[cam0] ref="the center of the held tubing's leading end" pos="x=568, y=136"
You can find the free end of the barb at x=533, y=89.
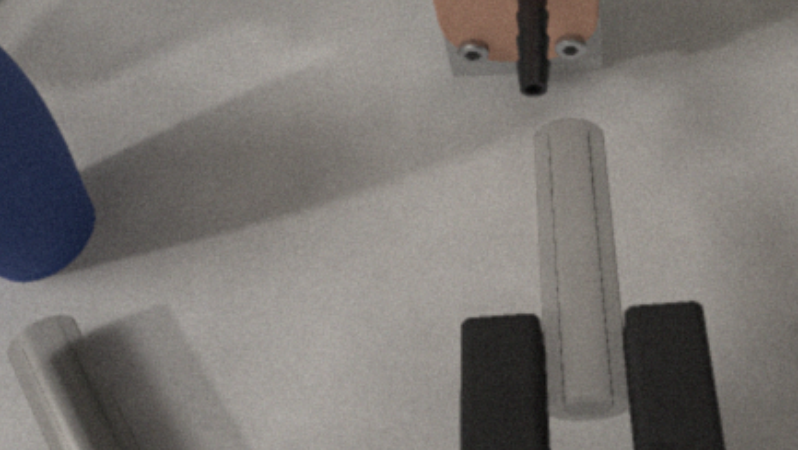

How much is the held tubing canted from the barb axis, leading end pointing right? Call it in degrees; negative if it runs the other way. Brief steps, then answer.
Leading end at x=568, y=136
30 mm back along its center line: x=583, y=335
If it were straight, that would be at x=577, y=336
The difference has a component of 6.2 px right
At about 7.71 px/mm, that's 6.2 / 7.71 = 0.8 mm
Its rear end leans asin(0.8 / 30) = 2° that way, so its leading end points left
Answer: -2
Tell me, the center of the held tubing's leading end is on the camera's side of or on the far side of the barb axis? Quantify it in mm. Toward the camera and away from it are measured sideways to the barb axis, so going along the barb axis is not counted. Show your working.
Leading end at x=568, y=136, barb at x=533, y=89
Gap along the axis ≈ 10.7 mm
Pushed straight on, it lands at x=566, y=77
Its miss has a component of 11.2 px towards the camera
Scale that way ≈ 3.56 px/mm
Offset = 11.2 / 3.56 = 3.1 mm
Answer: Camera's side, 3.1 mm
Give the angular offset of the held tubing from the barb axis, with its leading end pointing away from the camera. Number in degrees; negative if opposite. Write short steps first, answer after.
If it were straight, the held tubing would be seen about 59° from end-on
It's seen about 59° from end-on
Its rear end leans 59 - 59 = 0°
Answer: 0
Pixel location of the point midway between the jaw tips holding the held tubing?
x=583, y=330
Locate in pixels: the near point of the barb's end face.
x=533, y=81
